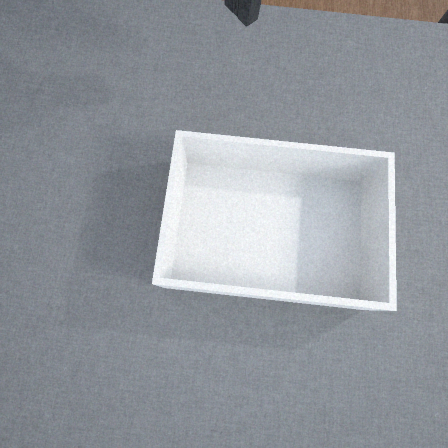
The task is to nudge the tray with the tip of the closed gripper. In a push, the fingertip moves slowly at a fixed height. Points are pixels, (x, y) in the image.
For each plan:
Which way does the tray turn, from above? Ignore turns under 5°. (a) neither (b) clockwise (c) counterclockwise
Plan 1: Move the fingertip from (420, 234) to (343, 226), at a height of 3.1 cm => a
